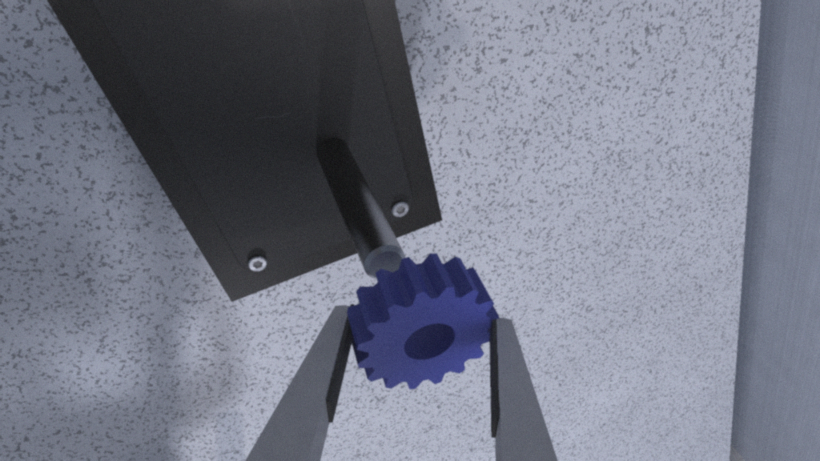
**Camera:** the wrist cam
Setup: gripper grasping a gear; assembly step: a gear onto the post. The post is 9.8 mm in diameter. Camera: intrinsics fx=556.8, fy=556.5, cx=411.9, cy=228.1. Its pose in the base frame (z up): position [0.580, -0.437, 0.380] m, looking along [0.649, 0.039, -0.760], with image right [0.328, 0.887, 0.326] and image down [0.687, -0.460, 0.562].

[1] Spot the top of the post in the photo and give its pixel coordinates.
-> (386, 265)

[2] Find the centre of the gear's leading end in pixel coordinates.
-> (415, 306)

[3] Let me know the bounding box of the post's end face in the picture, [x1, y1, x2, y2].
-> [369, 251, 402, 278]

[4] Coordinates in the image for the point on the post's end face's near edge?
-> (380, 253)

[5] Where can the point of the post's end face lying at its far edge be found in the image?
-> (391, 276)

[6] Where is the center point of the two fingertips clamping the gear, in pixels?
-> (422, 320)

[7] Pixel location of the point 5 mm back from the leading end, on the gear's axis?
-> (423, 325)

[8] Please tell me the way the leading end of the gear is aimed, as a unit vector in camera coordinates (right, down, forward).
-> [-0.29, -0.61, 0.74]

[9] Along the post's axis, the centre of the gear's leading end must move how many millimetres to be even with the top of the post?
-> 15.6 mm

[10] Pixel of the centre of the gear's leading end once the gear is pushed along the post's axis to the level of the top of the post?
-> (392, 260)

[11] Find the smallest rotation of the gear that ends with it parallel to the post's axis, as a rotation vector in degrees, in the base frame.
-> [-3, -2, 0]

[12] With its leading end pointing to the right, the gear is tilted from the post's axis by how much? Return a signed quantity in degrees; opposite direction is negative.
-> 3

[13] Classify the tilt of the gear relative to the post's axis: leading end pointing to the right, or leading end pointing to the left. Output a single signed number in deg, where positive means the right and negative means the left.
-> 3

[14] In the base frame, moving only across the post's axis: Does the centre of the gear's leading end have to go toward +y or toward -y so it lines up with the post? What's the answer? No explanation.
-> -y

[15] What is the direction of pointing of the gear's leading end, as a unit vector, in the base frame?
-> [-0.04, 0.06, -1.00]

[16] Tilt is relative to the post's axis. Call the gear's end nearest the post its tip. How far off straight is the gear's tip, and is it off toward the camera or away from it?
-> 2°, toward the camera

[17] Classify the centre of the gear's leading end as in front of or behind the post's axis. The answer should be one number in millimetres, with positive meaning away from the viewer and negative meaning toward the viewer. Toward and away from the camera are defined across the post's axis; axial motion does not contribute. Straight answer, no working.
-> -0.4
